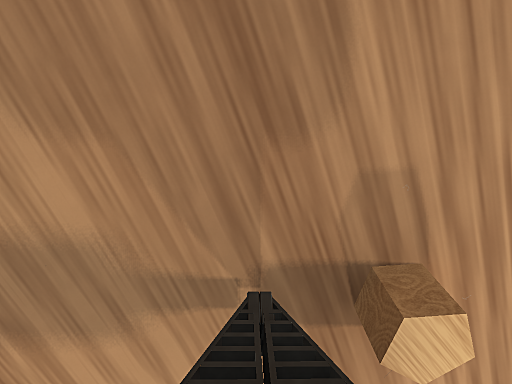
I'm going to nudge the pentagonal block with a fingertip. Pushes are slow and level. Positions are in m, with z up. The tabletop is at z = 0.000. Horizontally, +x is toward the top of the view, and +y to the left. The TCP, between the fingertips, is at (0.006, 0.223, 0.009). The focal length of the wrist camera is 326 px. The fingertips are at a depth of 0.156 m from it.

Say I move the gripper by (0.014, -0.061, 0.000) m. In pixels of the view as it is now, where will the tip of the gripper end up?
(389, 279)

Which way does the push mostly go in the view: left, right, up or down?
right

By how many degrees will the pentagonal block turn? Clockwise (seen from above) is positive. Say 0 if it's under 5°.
14

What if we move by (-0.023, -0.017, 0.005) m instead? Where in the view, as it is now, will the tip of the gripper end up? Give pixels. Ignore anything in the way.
(293, 350)
